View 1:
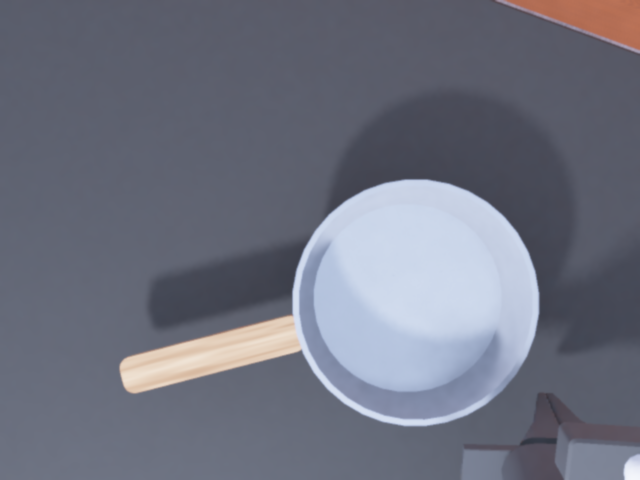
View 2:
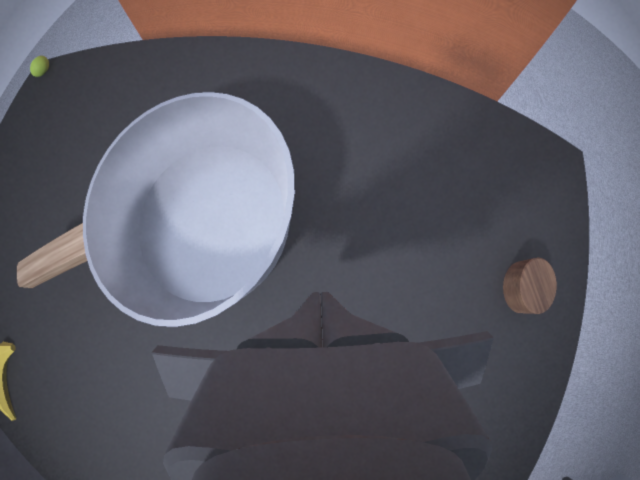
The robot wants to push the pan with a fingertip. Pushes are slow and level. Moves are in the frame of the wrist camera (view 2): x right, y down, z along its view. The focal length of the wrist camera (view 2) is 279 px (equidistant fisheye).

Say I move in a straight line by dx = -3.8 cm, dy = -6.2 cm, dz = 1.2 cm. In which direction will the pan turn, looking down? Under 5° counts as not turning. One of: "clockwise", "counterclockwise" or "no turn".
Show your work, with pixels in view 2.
The push goes from [320, 295] to [260, 192].
In view 2, it goes mostly up.
The center of mass is at [186, 215]. Projected to the push's height, it's at [179, 211].
The push's line passes right of the center of mass.
Pushing up, right of the center of mass, turns it counterclockwise.
Answer: counterclockwise
